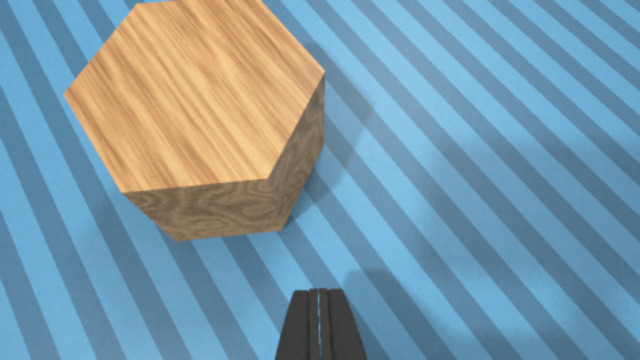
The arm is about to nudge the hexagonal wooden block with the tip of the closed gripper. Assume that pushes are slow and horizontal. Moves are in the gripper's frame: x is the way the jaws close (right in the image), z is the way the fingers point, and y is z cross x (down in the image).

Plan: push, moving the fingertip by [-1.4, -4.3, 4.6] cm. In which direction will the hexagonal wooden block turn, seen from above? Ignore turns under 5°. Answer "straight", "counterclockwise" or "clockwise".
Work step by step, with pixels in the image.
The push goes from [318, 312] to [267, 103].
In the image, it goes mostly up.
The center of mass is at [213, 123]. Projected to the push's height, it's at [208, 112].
The push's line passes right of the center of mass.
Pushing up, right of the center of mass, turns it counterclockwise.
Answer: counterclockwise
